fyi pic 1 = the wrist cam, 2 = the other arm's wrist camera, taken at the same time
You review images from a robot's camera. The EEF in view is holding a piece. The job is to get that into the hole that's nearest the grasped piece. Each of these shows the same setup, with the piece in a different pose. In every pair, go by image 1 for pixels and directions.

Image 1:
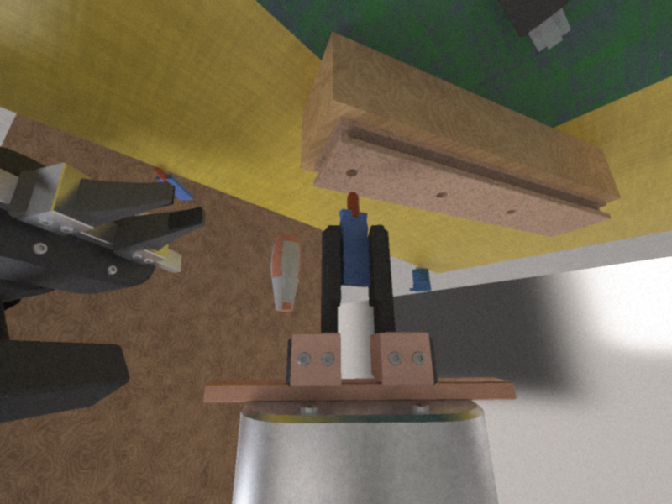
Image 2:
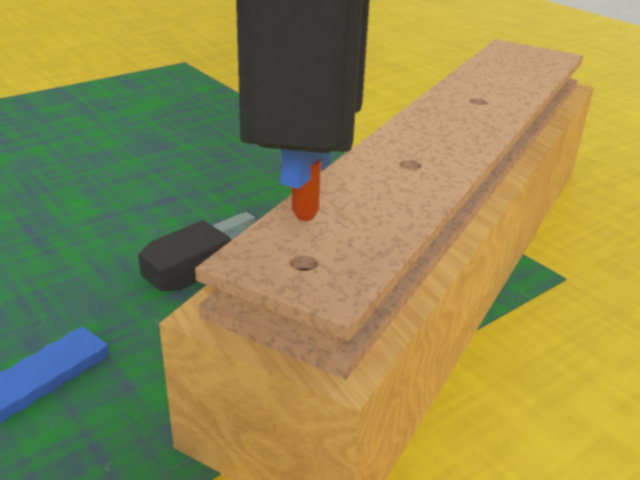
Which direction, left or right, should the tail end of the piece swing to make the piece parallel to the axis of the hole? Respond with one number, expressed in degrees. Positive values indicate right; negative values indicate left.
0

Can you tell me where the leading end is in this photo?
(352, 193)

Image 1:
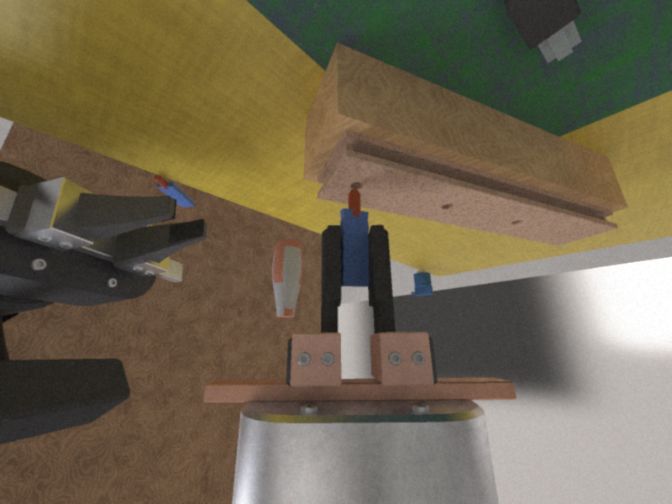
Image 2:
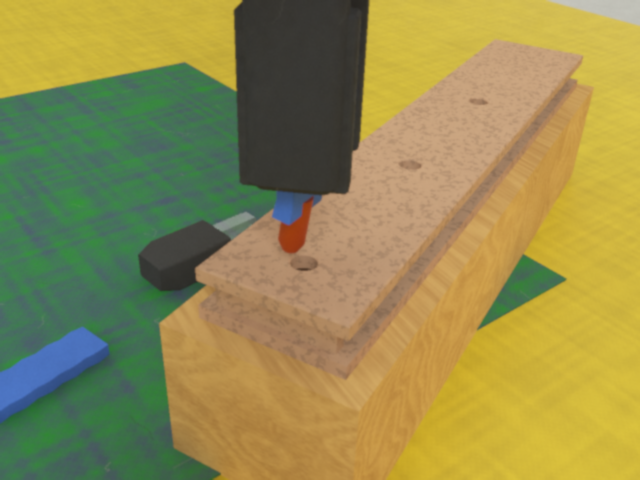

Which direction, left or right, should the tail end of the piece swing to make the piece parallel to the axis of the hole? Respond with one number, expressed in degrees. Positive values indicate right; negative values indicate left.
2

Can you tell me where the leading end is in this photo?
(354, 190)

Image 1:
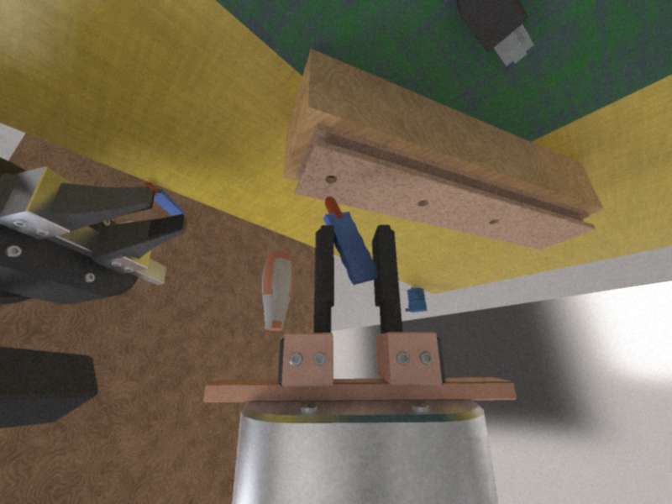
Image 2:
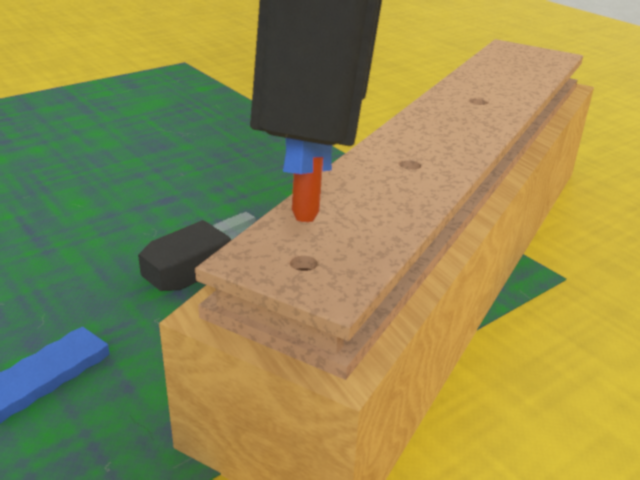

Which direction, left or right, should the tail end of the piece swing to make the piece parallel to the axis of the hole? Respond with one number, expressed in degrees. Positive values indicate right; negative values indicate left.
-21

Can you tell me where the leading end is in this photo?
(328, 198)

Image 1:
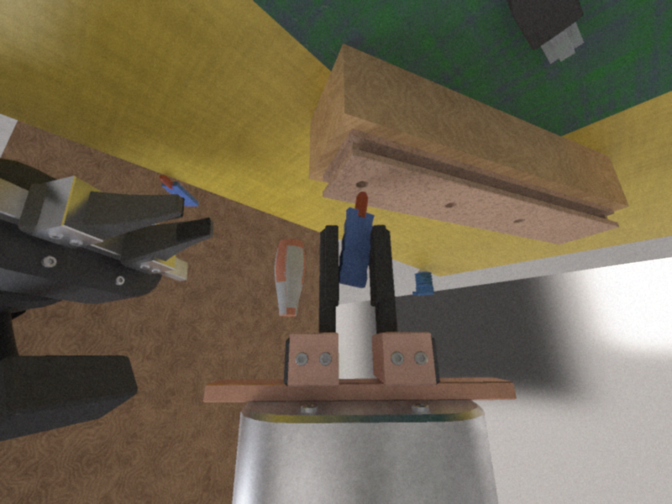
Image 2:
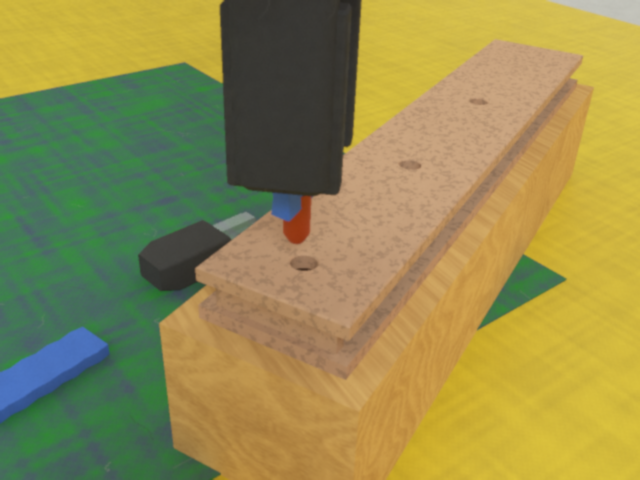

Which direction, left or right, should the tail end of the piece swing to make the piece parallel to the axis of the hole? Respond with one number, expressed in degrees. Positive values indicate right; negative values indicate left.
9

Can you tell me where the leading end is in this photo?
(362, 193)
